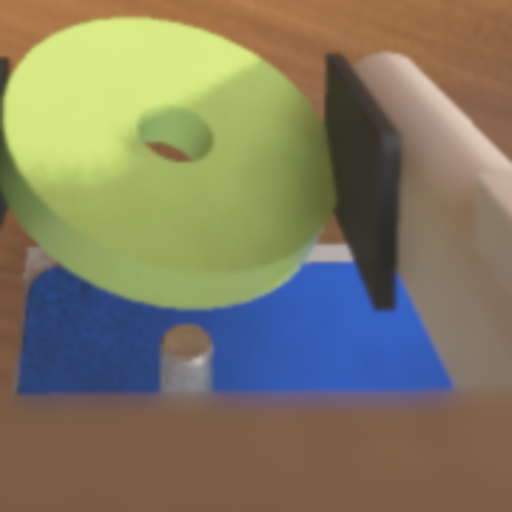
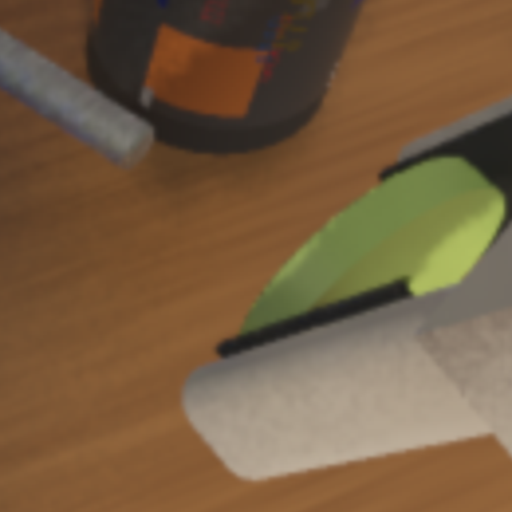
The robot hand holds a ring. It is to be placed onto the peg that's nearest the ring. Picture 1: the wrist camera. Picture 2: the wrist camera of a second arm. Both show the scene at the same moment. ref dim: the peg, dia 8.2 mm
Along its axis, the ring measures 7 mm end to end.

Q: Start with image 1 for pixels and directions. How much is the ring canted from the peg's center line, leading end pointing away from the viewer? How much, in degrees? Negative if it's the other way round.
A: 1

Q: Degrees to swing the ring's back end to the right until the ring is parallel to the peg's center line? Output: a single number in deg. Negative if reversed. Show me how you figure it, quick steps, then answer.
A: Leading end at [161, 170]
10 mm back along its center line: [181, 118]
If it were straight, that would be at [160, 115]
The difference has a component of 20.7 px to the right
At about 7.75 px/mm, that's 20.7 / 7.75 = 2.7 mm
Its back end leans asin(2.7 / 10) = 16° that way, so its leading end points to the left
So: -16

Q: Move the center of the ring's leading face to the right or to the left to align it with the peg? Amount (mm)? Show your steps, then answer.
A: Leading end at [161, 170], peg at [186, 342]
Gap along the axis ≈ 37.8 mm
Pushed straight on, it lands at [164, 342]
Its miss has a component of 22.2 px to the left
Scale that way ≈ 6.44 px/mm
Offset = 22.2 / 6.44 = 3.4 mm
So: right, 3.4 mm
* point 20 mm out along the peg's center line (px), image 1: [186, 257]
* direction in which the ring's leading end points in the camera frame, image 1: [-0.26, 0.73, 0.63]
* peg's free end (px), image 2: [141, 150]
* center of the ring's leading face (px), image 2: [351, 266]
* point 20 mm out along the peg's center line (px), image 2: [243, 217]
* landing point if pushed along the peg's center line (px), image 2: [153, 139]

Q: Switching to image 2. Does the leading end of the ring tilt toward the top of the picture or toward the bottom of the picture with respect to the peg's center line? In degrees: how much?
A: up, 11°

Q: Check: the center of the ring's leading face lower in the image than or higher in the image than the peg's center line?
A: higher
